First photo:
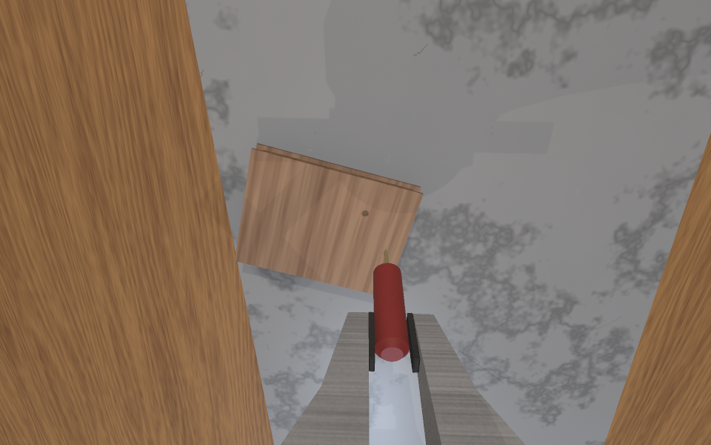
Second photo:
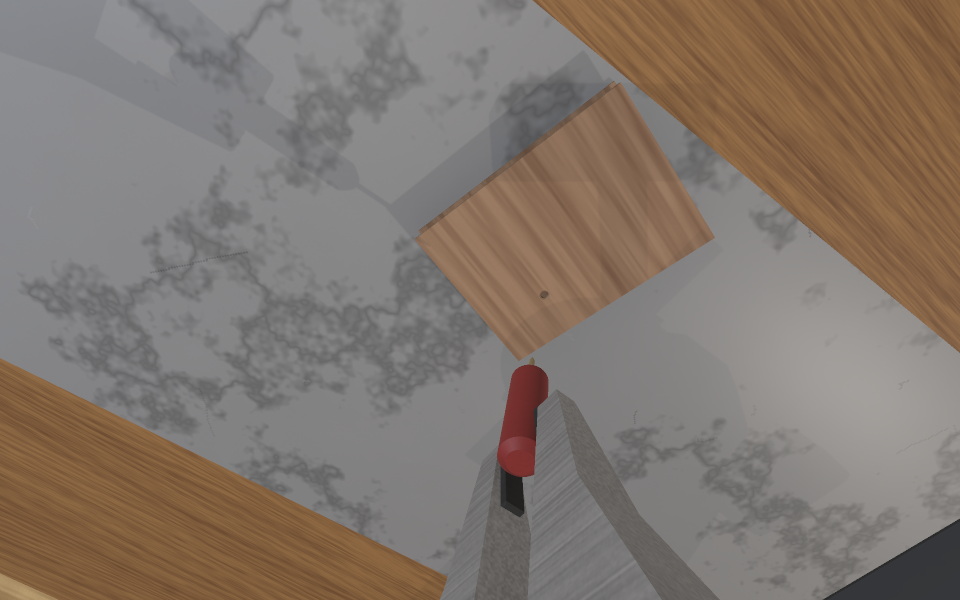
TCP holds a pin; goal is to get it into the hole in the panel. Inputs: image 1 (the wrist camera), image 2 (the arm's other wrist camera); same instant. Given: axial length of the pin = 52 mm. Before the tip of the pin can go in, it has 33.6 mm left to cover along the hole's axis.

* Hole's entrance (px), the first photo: (365, 213)
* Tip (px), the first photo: (385, 248)
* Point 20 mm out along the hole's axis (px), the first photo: (364, 231)
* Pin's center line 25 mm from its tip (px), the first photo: (388, 290)
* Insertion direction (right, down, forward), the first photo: [0.03, -0.42, 0.91]
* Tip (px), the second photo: (532, 357)
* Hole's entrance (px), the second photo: (544, 295)
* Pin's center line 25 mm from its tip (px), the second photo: (527, 398)
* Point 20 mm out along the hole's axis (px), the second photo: (549, 320)
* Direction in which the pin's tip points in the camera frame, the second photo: [0.15, -0.34, 0.93]
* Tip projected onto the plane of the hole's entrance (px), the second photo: (526, 309)
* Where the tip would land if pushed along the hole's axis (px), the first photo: (382, 216)
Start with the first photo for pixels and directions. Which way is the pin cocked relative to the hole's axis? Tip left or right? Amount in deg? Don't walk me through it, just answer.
0°
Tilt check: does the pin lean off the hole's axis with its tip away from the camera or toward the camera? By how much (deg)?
9° toward
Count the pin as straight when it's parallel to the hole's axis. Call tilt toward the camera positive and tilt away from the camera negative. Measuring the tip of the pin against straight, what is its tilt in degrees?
+9°
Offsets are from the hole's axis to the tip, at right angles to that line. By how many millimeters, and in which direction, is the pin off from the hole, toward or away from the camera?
1.8 mm away from the camera
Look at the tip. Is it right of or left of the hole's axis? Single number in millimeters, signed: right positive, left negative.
8.7
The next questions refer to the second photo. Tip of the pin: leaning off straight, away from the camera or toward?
Away
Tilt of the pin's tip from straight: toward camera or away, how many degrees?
Away, 6°
